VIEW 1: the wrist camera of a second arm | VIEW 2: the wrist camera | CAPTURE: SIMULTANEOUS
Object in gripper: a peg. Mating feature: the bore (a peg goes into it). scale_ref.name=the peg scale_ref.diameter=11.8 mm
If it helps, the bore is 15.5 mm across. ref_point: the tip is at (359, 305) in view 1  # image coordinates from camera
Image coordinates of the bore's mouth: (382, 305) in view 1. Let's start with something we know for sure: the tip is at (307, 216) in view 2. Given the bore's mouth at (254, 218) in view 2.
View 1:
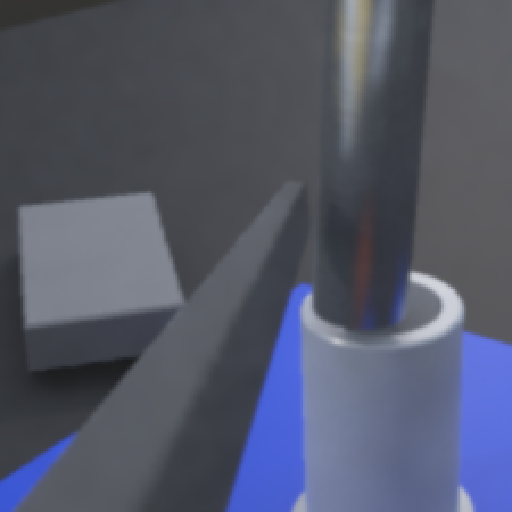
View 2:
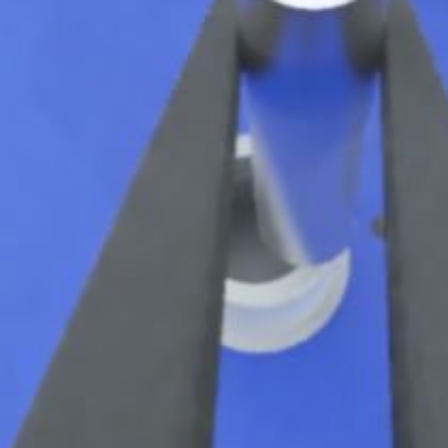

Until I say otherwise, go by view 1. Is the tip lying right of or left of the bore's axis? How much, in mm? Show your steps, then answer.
Tip at (359, 305), bore at (382, 305)
Gap along the axis ≈ 3.1 mm
Pushed straight in, it lands at (360, 327)
Its miss has a component of 22.6 px left
Scale that way ≈ 8.02 px/mm
Offset = 22.6 / 8.02 = 2.8 mm
Answer: 2.8 mm left
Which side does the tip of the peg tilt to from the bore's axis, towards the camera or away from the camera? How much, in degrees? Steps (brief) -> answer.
Tip at (359, 305)
30 mm back along its center line: (375, 75)
If it were straight, that would be at (358, 72)
The difference has a component of 2.1 px towards the camera
At about 2.74 px/mm, that's 2.1 / 2.74 = 0.8 mm
Its upper end leans asin(0.8 / 30) = 2° that way, so its tip points away from the camera
Answer: 2 degrees away
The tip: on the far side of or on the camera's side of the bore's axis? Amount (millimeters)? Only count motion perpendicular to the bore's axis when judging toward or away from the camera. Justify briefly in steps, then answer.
Tip at (359, 305), bore at (382, 305)
Gap along the axis ≈ 3.1 mm
Pushed straight in, it lands at (360, 327)
Its miss has a component of 21.9 px towards the camera
Scale that way ≈ 3.88 px/mm
Offset = 21.9 / 3.88 = 5.6 mm
Answer: 5.6 mm to the camera's side
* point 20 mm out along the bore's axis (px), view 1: (382, 160)
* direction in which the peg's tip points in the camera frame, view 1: [-0.11, 0.92, 0.37]
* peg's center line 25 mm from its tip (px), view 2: (308, 157)
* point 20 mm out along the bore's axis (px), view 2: (250, 187)
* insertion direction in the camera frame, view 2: [0.02, 0.34, 0.94]
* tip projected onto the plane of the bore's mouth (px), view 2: (307, 220)
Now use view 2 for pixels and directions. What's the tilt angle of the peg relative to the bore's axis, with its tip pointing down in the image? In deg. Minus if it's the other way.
+4
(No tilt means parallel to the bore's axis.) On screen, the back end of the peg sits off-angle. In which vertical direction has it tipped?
Up
